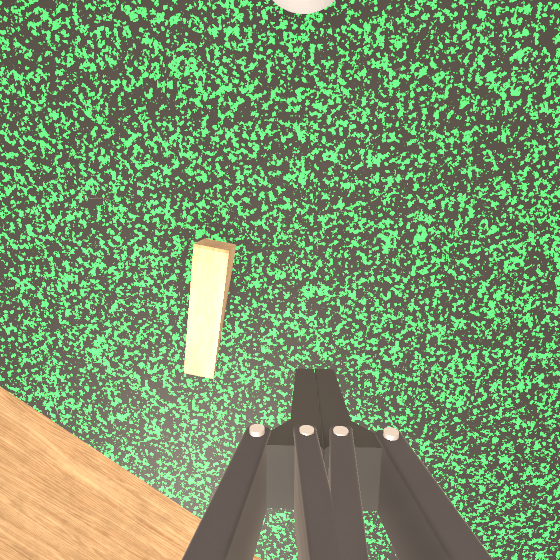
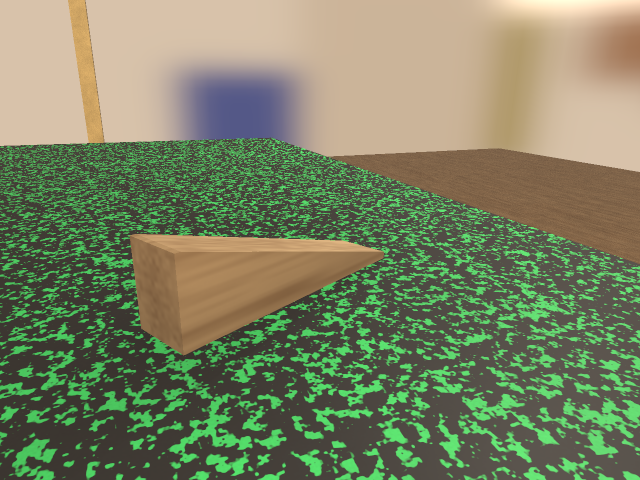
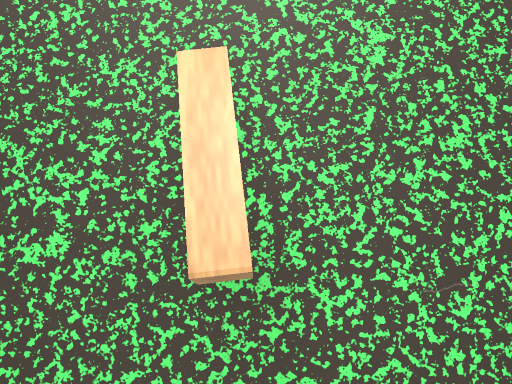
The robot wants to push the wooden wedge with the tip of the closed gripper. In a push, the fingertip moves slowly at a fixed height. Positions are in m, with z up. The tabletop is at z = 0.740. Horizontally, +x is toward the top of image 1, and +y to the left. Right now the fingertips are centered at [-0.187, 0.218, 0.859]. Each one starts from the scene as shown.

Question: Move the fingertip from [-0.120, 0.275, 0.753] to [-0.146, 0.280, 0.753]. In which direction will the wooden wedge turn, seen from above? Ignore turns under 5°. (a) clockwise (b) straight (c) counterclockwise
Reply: b

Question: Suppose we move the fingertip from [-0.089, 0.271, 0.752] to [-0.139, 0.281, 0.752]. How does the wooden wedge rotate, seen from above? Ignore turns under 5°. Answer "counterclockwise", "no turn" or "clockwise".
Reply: no turn

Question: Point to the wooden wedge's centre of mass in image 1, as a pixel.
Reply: [209, 295]

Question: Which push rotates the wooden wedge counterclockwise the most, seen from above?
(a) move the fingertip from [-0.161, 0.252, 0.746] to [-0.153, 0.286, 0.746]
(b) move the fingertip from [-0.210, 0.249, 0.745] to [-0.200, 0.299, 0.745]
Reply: (a)

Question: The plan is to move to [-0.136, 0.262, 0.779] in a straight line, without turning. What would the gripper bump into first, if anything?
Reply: Nothing
